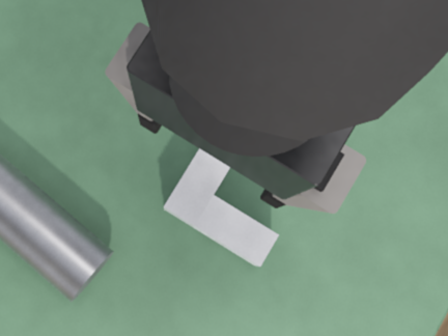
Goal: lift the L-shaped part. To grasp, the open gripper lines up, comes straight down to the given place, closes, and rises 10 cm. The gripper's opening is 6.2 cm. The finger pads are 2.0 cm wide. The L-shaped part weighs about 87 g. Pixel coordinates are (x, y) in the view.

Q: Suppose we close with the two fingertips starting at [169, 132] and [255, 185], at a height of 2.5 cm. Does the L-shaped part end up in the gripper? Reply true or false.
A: true
